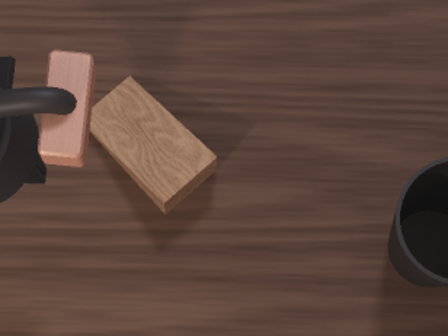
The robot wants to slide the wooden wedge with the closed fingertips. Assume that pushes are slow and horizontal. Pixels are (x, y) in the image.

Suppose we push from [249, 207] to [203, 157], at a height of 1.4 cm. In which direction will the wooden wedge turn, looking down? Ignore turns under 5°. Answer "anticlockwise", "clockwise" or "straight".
anticlockwise
